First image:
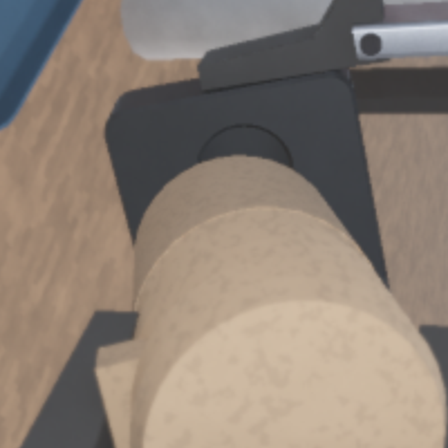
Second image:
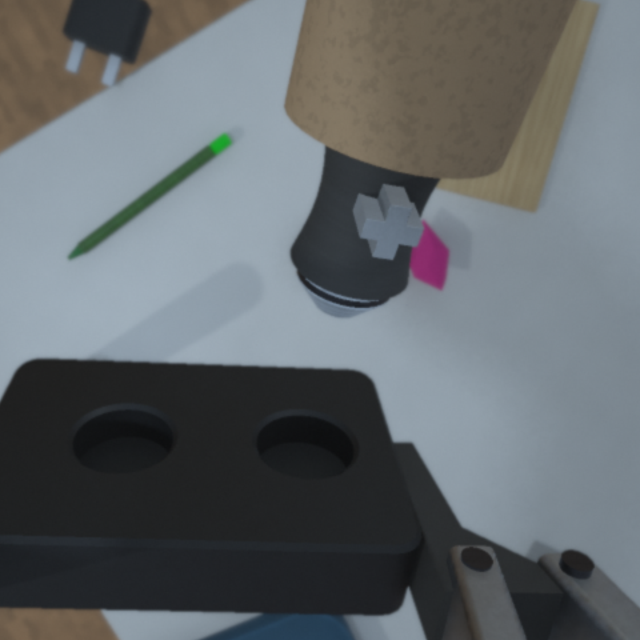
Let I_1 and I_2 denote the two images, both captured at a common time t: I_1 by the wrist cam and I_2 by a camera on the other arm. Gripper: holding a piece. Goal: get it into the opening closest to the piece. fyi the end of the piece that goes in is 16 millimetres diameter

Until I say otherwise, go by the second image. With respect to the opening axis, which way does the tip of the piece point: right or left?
Left

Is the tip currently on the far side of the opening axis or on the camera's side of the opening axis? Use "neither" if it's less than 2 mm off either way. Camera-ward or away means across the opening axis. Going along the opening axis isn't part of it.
Far side

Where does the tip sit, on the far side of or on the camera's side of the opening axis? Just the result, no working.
Far side

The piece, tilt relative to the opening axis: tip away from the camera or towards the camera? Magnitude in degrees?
Away, 6 deg
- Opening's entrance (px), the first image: (244, 170)
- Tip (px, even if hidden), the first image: (224, 211)
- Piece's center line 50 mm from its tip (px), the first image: (250, 295)
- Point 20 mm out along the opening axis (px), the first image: (243, 206)
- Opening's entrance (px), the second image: (305, 441)
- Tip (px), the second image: (336, 303)
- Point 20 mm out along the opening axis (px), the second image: (317, 350)
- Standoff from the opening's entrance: 2.8 cm
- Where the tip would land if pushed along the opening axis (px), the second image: (318, 433)
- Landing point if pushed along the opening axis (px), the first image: (229, 161)

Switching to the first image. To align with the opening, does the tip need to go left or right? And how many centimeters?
Right, 0.3 cm
